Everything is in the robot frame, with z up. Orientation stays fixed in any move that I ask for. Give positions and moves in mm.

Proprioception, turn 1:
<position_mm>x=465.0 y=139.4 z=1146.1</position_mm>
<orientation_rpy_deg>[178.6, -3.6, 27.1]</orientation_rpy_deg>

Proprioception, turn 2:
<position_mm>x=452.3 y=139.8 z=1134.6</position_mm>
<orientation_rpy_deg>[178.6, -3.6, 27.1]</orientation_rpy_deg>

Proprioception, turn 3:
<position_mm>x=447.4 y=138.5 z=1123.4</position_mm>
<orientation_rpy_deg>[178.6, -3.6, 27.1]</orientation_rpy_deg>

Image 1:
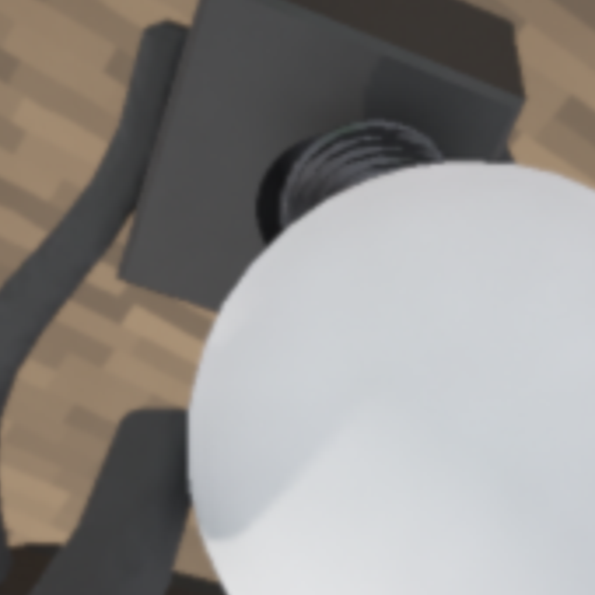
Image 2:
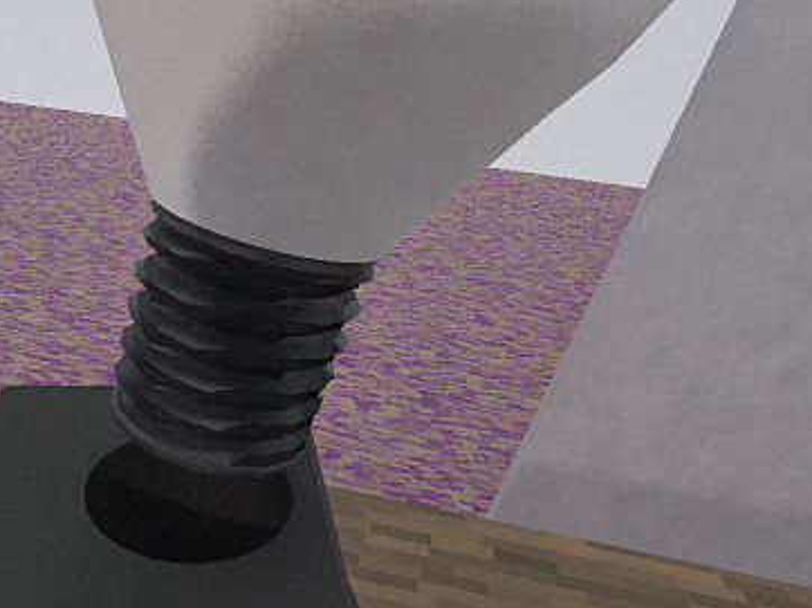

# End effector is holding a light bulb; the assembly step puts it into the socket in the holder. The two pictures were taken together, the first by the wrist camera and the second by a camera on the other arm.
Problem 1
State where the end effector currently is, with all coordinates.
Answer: x=447.4 y=138.5 z=1123.4
